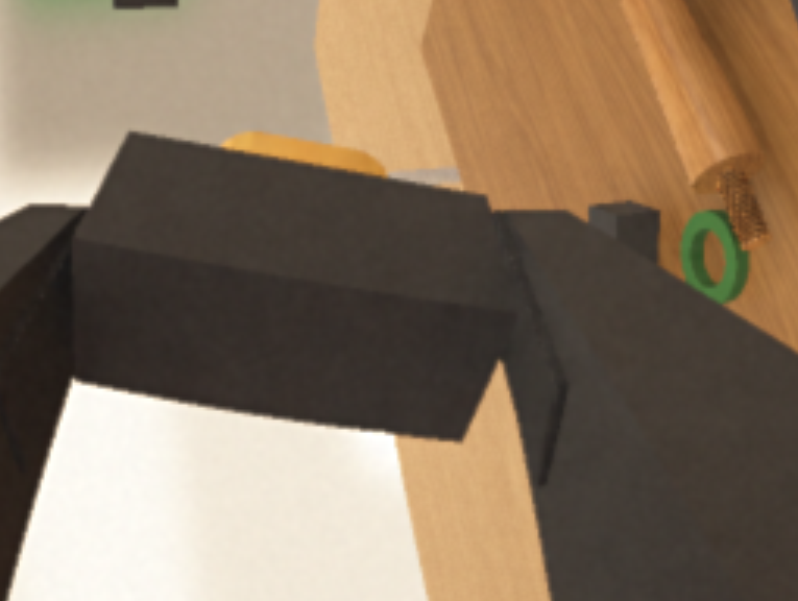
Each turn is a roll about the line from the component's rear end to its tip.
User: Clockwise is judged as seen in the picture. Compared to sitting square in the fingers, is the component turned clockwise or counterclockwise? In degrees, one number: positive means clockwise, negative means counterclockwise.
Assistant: 11
